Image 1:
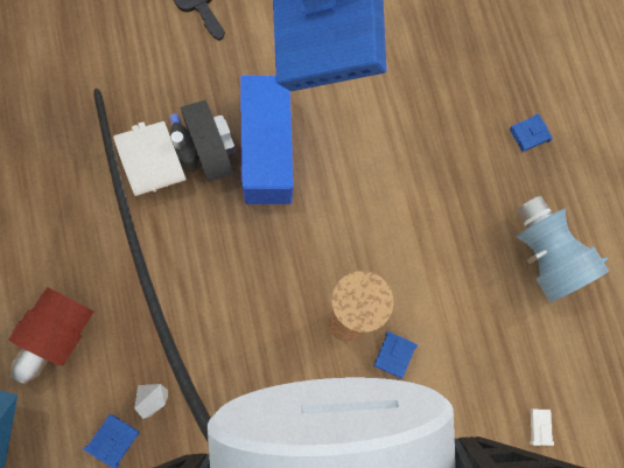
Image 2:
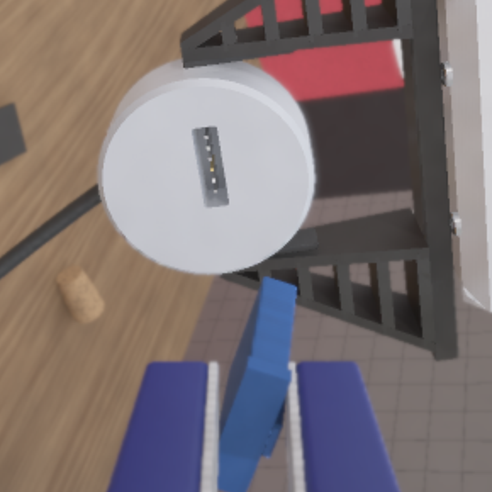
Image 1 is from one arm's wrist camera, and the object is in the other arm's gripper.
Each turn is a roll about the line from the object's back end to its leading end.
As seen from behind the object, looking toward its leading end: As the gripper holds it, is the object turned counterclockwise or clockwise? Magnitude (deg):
Clockwise, 17.2°

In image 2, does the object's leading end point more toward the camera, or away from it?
Away
